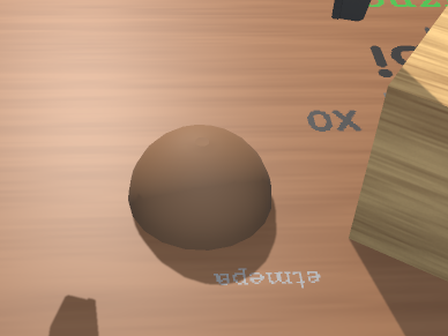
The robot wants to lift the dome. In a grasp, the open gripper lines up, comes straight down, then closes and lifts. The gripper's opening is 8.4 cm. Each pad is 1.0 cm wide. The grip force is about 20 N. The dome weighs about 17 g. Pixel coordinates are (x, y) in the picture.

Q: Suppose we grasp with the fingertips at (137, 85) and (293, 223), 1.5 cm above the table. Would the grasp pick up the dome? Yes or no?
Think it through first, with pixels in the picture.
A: Way in: clear.
The fingers overlap it by 0.9 cm from their tips.
They meet a corner or a slope.
That's too steep for friction to hold.
Answer: No
